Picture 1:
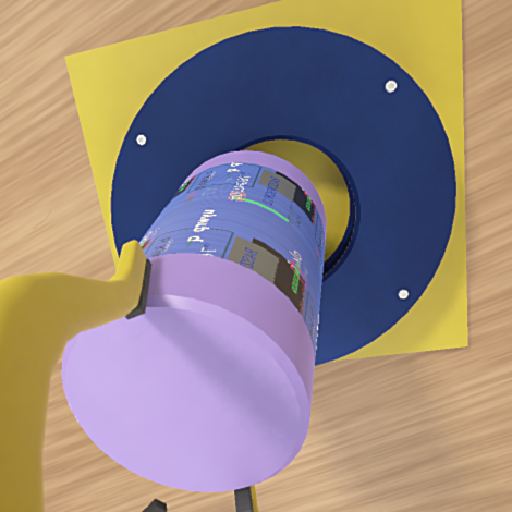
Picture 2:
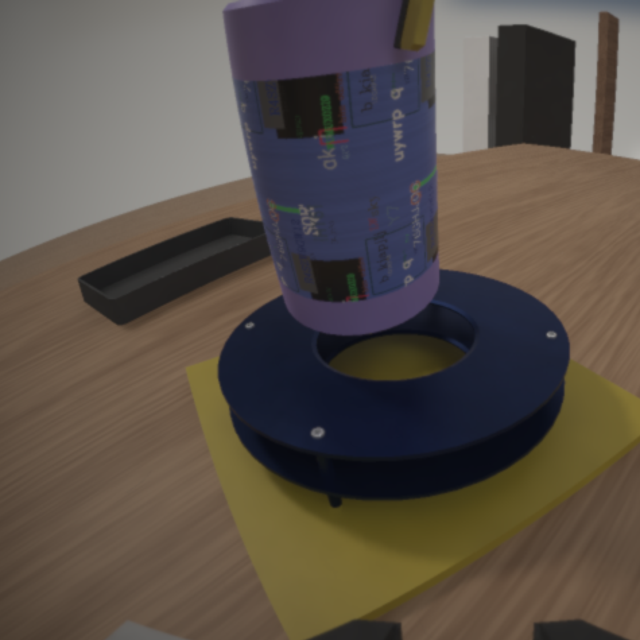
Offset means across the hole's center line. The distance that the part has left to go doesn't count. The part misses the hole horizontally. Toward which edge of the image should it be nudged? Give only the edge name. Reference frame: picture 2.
right

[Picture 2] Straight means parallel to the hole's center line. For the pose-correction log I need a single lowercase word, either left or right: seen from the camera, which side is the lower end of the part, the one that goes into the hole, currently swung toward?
right

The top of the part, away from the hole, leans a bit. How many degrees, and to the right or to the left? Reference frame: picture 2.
3° to the left

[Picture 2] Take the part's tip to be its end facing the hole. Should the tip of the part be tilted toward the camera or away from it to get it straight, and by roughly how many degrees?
Toward the camera, 14°

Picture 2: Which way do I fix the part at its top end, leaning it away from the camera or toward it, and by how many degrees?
Away from the camera, 14°

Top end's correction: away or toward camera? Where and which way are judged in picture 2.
away

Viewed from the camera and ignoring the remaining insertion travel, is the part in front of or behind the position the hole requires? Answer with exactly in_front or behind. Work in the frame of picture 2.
in_front

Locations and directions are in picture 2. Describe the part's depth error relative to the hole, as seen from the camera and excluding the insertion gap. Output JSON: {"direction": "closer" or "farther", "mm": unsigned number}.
{"direction": "closer", "mm": 1.8}
